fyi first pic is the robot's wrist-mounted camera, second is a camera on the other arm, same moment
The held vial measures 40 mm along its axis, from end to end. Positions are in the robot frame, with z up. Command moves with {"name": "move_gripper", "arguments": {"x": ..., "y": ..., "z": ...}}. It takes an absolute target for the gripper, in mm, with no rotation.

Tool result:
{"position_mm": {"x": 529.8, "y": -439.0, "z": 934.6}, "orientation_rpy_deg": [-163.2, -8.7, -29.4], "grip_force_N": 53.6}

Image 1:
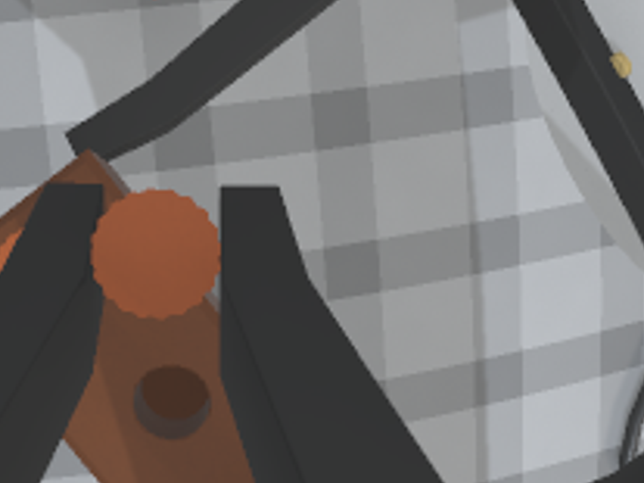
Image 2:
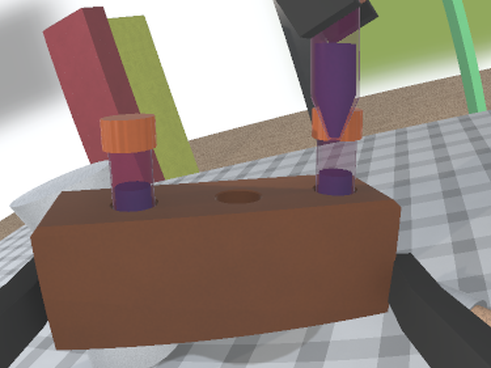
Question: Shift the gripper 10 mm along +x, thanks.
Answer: {"name": "move_gripper", "arguments": {"x": 539.8, "y": -439.0, "z": 934.6}}
